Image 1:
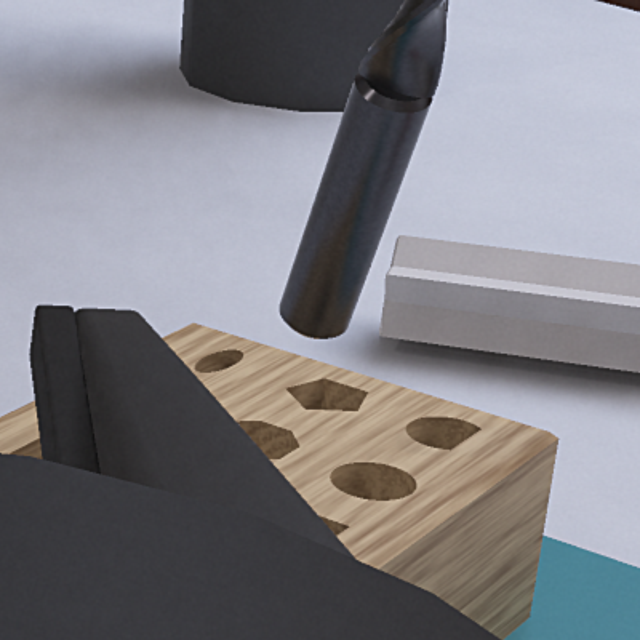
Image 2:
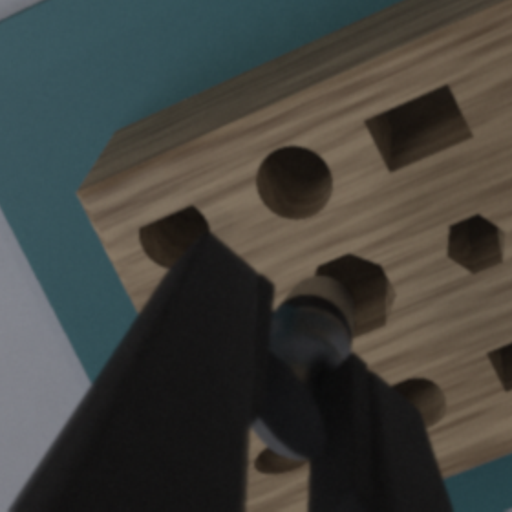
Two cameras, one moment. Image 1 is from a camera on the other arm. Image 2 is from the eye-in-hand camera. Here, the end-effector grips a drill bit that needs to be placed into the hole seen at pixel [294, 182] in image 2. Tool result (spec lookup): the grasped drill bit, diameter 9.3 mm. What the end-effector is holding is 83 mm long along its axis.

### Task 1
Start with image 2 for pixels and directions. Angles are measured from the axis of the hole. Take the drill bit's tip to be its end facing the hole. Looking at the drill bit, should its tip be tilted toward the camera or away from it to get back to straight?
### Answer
toward
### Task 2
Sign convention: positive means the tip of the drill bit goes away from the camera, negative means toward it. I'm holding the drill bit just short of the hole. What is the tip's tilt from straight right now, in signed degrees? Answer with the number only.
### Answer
21.0
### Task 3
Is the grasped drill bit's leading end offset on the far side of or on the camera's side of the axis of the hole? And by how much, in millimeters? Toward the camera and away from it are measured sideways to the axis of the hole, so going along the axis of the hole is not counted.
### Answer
far side, 9 mm
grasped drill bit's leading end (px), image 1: (312, 319)
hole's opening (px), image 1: (373, 481)
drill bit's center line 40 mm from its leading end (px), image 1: (402, 63)
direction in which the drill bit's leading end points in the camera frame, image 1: [-0.13, 0.69, 0.71]
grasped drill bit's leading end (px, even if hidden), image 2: (320, 312)
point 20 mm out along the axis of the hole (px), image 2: (282, 237)
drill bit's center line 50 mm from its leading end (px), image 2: (302, 353)
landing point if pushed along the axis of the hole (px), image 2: (328, 251)
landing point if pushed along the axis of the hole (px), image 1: (299, 455)
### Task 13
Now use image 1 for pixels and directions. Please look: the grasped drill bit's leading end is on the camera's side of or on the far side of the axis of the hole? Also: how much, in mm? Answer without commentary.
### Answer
far side, 5 mm
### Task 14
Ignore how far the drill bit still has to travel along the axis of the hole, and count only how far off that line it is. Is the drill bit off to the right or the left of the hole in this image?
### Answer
The left
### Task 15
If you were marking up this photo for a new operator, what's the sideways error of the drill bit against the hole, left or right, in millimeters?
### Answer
Left, 10 mm
